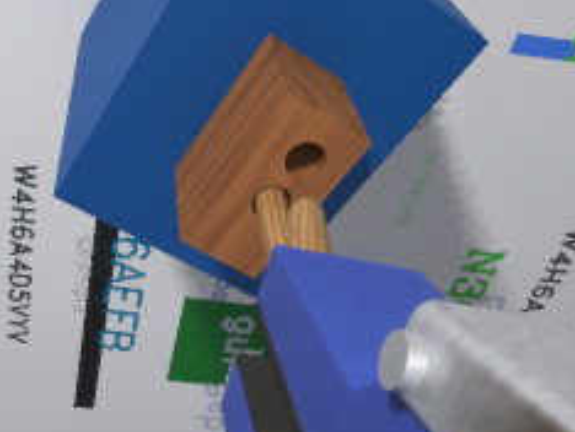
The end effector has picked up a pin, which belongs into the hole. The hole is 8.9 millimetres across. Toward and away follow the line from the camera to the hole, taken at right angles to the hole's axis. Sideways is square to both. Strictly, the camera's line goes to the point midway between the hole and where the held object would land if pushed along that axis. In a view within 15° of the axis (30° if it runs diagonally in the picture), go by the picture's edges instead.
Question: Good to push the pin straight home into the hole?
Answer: No. Swing the pin's rear end 3° right and 11° farther from the camera, pivoting on its leading end. Shift the pin 3 mm right and 2 mm farther from the camera. Then guide it straight in.
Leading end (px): (304, 208)
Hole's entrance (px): (305, 161)
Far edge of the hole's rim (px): (310, 178)
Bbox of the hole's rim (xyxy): [284, 142, 326, 179]
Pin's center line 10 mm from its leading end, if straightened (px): (313, 236)
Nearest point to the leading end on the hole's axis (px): (322, 212)
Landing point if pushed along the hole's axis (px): (289, 157)
